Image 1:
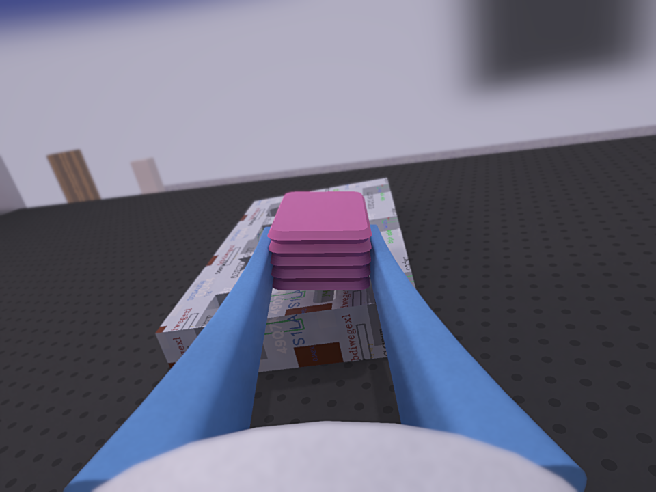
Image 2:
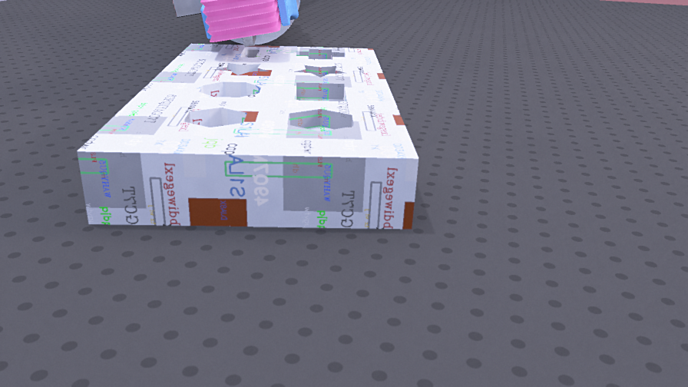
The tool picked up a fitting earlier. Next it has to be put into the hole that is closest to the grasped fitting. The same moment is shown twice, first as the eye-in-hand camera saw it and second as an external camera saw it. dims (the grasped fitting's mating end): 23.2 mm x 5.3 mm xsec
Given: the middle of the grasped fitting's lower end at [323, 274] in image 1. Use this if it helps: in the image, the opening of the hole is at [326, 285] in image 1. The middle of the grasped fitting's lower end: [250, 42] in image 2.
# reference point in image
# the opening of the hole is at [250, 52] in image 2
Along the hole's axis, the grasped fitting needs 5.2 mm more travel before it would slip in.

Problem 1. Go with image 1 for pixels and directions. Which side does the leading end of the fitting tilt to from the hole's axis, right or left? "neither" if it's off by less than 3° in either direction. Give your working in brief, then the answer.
Leading end at [323, 274]
20 mm back along its center line: [322, 229]
If it were straight, that would be at [312, 230]
The difference has a component of 9.1 px right
At about 2.54 px/mm, that's 9.1 / 2.54 = 3.6 mm
Its rear end leans asin(3.6 / 20) = 10° that way, so its leading end points left
So: Left
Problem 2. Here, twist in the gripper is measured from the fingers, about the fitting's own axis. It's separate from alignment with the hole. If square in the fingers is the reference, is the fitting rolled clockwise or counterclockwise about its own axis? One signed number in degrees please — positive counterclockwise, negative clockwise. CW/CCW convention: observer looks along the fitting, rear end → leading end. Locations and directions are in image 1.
-3
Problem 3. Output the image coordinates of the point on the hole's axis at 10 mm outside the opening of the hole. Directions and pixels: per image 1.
[321, 264]
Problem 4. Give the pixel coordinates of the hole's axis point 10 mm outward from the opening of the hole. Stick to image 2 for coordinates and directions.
[249, 33]
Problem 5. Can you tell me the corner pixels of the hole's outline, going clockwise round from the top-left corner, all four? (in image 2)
[246, 47], [259, 47], [254, 57], [241, 56]
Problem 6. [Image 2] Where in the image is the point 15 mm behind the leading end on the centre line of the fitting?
[244, 13]
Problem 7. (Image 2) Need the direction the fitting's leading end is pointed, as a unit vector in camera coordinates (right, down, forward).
[0.15, 0.90, 0.42]
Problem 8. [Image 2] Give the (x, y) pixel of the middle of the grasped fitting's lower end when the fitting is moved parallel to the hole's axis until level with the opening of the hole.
[250, 52]
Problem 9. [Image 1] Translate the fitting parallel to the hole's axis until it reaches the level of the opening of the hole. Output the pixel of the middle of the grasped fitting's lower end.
[325, 285]
